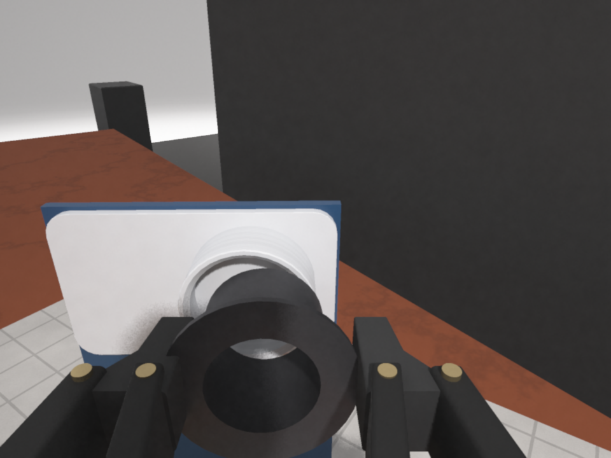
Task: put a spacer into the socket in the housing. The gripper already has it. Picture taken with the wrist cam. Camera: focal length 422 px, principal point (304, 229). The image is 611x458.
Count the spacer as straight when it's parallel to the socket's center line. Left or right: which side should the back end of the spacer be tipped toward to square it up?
Left

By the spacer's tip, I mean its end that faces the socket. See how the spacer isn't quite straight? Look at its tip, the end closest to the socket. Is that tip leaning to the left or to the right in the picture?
Left

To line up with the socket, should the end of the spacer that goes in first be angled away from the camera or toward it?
toward
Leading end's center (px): (264, 320)
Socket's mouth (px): (247, 312)
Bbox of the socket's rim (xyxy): [188, 260, 306, 357]
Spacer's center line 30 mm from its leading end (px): (262, 382)
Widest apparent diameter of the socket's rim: 118 px
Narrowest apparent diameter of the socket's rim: 97 px
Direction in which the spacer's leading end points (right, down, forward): [-0.07, -0.36, 0.93]
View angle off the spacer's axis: 33 degrees
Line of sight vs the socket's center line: 36 degrees
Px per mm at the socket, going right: 2.9
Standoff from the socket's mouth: 5.0 mm
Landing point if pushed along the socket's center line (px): (265, 311)
